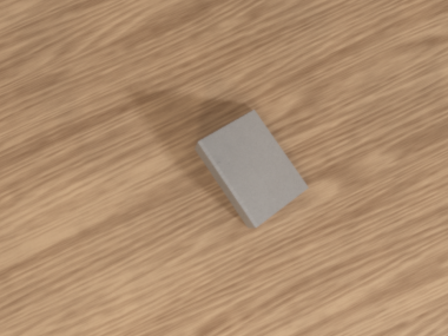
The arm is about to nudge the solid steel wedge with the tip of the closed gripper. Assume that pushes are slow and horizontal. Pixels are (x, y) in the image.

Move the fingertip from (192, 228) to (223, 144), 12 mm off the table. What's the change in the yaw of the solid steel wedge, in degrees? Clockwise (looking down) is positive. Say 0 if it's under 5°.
31
